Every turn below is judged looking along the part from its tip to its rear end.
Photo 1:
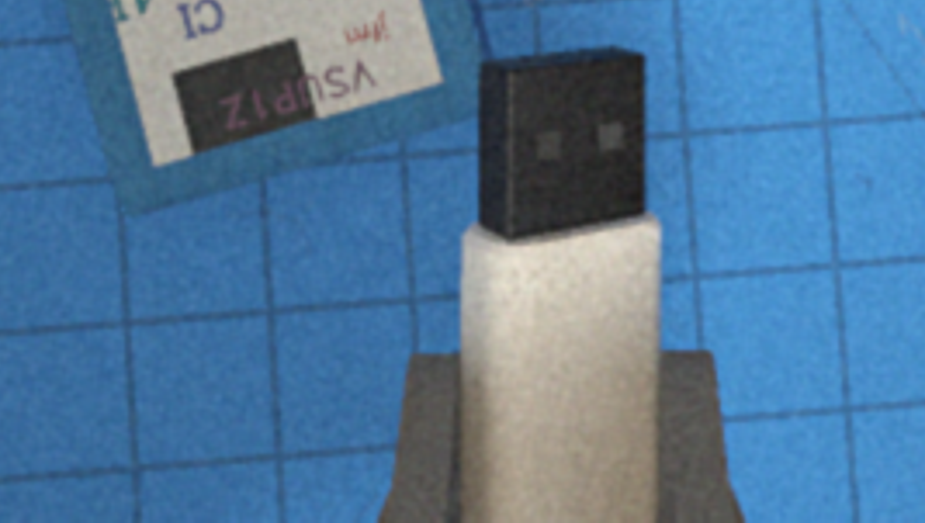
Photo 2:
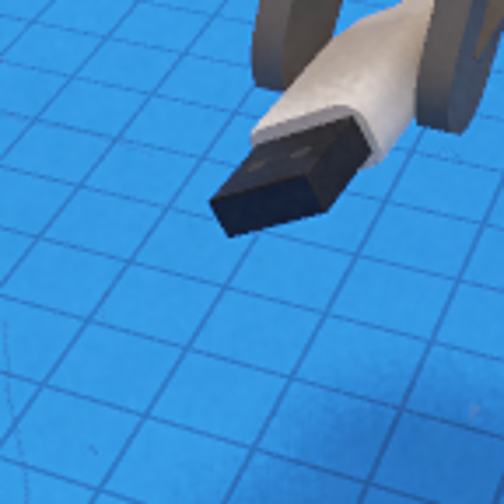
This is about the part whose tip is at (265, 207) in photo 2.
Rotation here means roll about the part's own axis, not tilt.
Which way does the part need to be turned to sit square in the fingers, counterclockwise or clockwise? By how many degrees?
Clockwise, 32°
